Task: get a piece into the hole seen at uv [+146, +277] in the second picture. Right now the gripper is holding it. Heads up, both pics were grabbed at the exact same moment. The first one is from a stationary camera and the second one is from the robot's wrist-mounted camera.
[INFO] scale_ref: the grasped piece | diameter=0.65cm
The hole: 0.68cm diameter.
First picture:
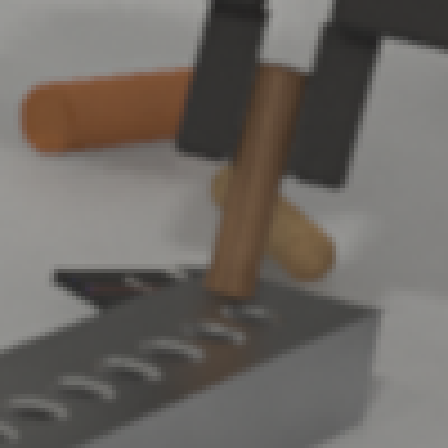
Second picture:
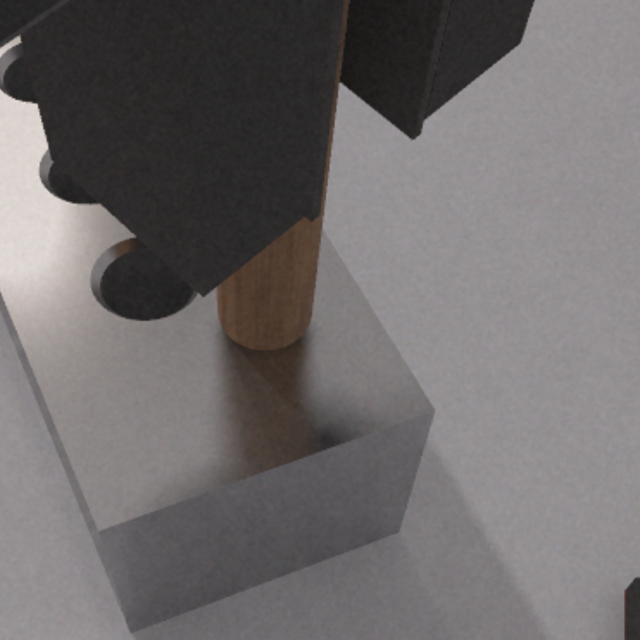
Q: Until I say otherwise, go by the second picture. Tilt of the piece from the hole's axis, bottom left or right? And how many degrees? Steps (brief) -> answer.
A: Bottom at (264,309)
10 mm back along its center line: (269,194)
If it were straight, that would be at (267,178)
The difference has a component of 0.5 px right
At about 17.42 px/mm, that's 0.5 / 17.42 = 0.0 mm
Its top leans asin(0.0 / 10) = 0° that way
Answer: 0°
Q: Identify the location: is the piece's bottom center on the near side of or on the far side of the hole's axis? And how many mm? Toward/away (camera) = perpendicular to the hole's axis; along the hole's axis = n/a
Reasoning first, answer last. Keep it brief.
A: The second picture: bottom at (264,309), hole at (146,277)
The first picture: bottom at (228,290), hole at (252,316)
Let g be the gap along the axis, d the offset away from the second picture's camera, and s the offset to the right in the second picture
s ≈ 8.0 mm
In the second picture it looks -2.9 mm out along the axis: 0.73 g + 0.68 d - 0.06 s = -2.9
In the first picture it looks 2.7 mm out along the axis: 0.97 g - 0.2 d + 0.17 s = 2.7
Solving: g = 0.5 mm, d = -4.1 mm
Answer: Near side, 4.1 mm
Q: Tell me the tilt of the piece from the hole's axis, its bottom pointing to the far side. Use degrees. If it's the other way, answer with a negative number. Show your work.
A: If it were straight, the piece would be seen about 44° from end-on
It's seen about 37° from end-on
Its top leans 44 - 37 = 7° to the near side, so its bottom points to the far side
Answer: 7
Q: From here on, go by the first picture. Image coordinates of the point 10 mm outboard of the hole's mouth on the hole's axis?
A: (265,239)
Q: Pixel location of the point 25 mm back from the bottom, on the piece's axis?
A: (275,100)
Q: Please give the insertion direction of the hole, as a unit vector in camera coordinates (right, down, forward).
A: [-0.11, 0.96, 0.26]
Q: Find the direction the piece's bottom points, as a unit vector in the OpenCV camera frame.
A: [-0.20, 0.96, 0.18]
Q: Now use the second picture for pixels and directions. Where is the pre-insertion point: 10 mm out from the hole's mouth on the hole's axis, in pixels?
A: (127,145)
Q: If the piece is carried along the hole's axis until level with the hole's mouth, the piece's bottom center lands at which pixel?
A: (264,315)
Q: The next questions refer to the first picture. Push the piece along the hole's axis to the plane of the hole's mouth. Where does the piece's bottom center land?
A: (228,294)
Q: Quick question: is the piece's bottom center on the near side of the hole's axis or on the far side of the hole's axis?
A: Far side
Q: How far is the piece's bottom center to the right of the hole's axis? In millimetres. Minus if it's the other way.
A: -3.4
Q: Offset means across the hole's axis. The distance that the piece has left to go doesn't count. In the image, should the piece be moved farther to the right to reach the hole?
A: Yes
